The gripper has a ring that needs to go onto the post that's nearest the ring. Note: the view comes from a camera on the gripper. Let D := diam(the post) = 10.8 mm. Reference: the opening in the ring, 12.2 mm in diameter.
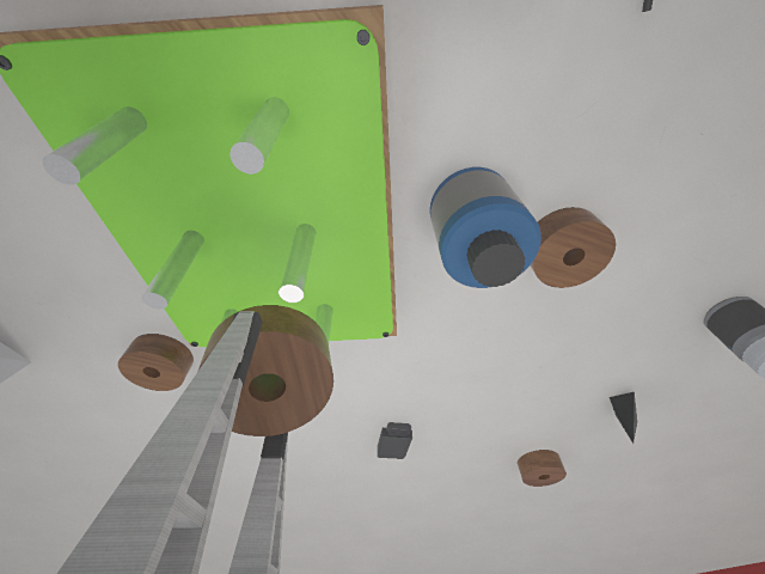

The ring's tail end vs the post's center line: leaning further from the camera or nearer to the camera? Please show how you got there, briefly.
If it were straight, the ring would be seen about 56° from end-on
It's seen about 36° from end-on
Its tail end leans 56 - 36 = 20° nearer to the camera, so its leading end points further from the camera
=> nearer
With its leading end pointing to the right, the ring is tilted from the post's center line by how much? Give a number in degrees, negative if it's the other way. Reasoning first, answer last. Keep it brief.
Leading end at (270, 356)
10 mm back along its center line: (268, 372)
If it were straight, that would be at (264, 378)
The difference has a component of 2.8 px to the right
At about 2.84 px/mm, that's 2.8 / 2.84 = 1.0 mm
Its tail end leans asin(1.0 / 10) = 6° that way, so its leading end points to the left
=> -6
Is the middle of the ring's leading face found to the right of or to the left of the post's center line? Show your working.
Leading end at (270, 356), post at (291, 293)
Gap along the axis ≈ 33.5 mm
Pushed straight on, it lands at (285, 295)
Its miss has a component of 5.0 px to the left
Scale that way ≈ 2.26 px/mm
Offset = 5.0 / 2.26 = 2.2 mm
=> left
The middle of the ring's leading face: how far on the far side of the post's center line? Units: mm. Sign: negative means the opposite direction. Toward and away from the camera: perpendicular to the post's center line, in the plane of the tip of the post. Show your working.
Leading end at (270, 356), post at (291, 293)
Gap along the axis ≈ 33.5 mm
Pushed straight on, it lands at (285, 295)
Its miss has a component of 2.5 px further from the camera
Scale that way ≈ 1.53 px/mm
Offset = 2.5 / 1.53 = 1.6 mm
=> +1.6
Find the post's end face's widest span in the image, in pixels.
24 px
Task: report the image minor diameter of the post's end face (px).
16 px
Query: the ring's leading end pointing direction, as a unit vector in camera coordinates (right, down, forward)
[-0.23, -0.43, 0.88]
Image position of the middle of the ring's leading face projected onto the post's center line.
(276, 354)
